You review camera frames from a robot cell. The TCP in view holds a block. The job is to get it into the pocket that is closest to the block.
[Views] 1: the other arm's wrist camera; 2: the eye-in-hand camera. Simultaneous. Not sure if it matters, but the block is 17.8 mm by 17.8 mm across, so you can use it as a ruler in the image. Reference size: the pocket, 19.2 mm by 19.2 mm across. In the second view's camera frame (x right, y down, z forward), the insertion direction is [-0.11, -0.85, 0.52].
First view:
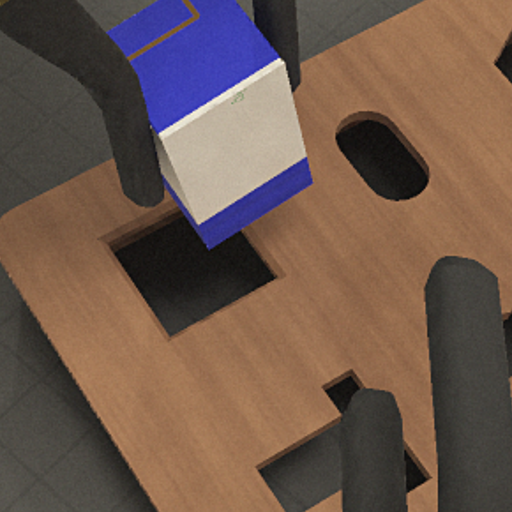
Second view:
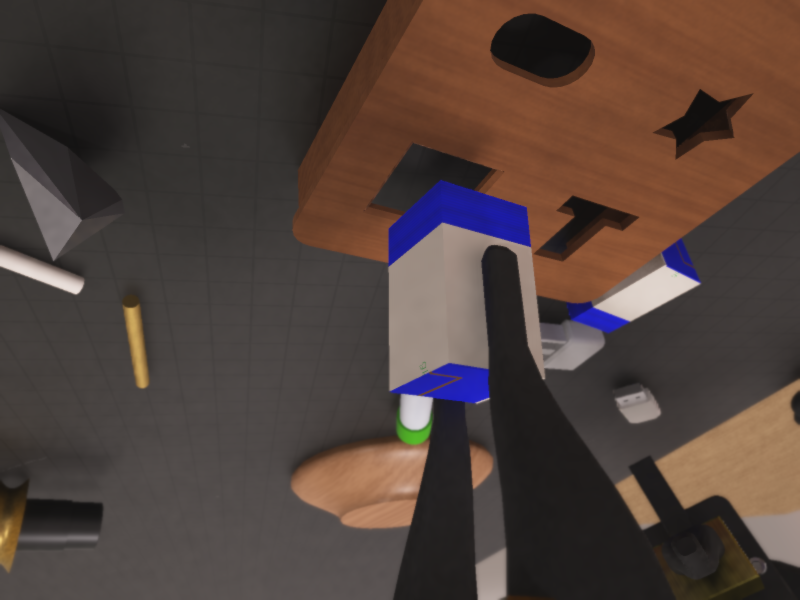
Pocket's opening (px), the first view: [191, 257]
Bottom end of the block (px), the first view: [229, 173]
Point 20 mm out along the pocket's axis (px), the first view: [185, 183]
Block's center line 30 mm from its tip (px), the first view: [187, 55]
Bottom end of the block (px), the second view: [455, 217]
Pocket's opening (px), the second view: [432, 192]
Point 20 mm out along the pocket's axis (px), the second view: [446, 274]
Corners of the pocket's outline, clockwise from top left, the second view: [413, 146], [498, 173], [447, 230], [368, 210]
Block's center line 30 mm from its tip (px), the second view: [464, 379]
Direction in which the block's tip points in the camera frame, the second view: [-0.01, -0.92, 0.39]
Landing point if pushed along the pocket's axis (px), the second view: [444, 162]
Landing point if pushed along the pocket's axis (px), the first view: [230, 222]
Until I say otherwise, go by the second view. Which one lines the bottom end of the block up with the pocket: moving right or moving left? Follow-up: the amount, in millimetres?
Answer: Left, 4 mm
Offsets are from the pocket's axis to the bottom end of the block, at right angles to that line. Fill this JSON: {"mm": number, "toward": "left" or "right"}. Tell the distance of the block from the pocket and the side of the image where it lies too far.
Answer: {"mm": 4, "toward": "right"}
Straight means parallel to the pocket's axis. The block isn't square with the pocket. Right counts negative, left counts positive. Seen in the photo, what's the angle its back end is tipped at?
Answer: 6.8°
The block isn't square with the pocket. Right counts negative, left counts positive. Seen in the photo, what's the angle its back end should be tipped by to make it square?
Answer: -6.8°
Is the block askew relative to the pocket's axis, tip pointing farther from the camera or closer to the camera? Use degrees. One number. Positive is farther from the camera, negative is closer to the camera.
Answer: -7.7
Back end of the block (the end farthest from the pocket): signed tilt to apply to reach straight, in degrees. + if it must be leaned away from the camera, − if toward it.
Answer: -7.7°
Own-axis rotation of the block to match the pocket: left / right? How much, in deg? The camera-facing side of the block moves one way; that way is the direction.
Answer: Left, 0.6 deg
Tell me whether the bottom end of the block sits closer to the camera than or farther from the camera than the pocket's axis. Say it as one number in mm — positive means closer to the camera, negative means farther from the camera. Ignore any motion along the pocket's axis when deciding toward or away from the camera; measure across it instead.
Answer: 8
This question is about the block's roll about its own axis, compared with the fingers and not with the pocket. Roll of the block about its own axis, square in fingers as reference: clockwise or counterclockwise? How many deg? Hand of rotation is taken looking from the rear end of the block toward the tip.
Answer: Clockwise, 13.6 deg
